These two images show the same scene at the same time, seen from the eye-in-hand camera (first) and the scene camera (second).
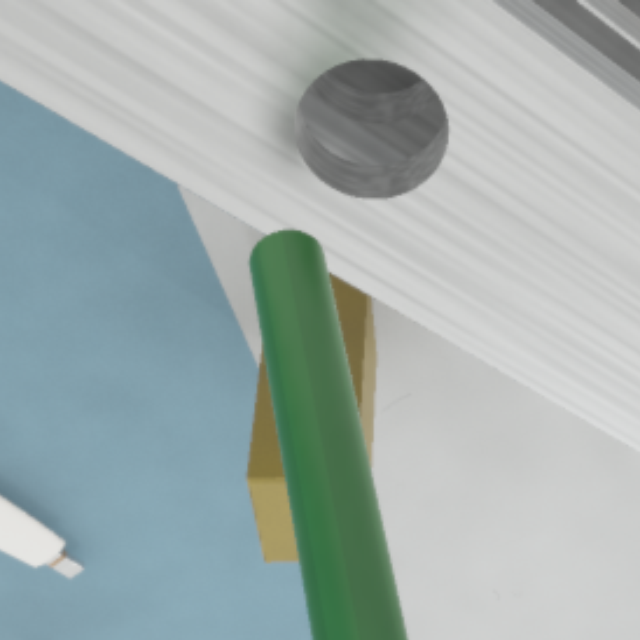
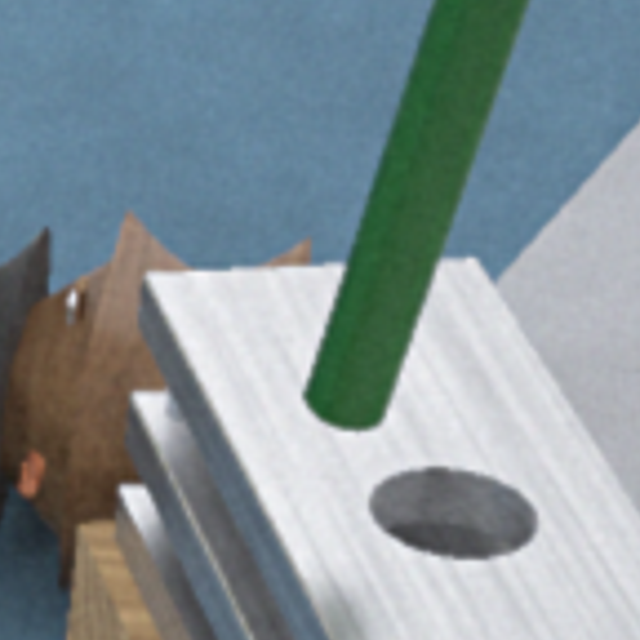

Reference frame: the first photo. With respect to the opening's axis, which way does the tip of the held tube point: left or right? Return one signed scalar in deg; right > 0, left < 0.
-11

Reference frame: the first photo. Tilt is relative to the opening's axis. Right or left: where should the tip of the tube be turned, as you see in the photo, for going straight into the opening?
right

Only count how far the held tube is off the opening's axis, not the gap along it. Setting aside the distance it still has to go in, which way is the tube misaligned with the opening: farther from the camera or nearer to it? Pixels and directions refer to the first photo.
Farther

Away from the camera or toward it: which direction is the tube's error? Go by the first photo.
Away from the camera.
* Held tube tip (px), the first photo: [287, 261]
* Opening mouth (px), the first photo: [371, 132]
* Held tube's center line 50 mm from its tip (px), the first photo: [347, 576]
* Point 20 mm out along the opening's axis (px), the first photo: [365, 235]
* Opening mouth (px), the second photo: [453, 512]
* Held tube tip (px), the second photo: [344, 404]
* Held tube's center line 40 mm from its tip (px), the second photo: [446, 105]
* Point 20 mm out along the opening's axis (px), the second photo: [478, 355]
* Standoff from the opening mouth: 13.0 mm
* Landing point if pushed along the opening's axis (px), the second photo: [330, 505]
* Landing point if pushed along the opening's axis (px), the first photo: [294, 196]

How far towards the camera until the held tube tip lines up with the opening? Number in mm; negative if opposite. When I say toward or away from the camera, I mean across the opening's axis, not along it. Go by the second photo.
-2.3

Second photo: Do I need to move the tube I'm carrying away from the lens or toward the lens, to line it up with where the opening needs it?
I need to move it away from the lens.
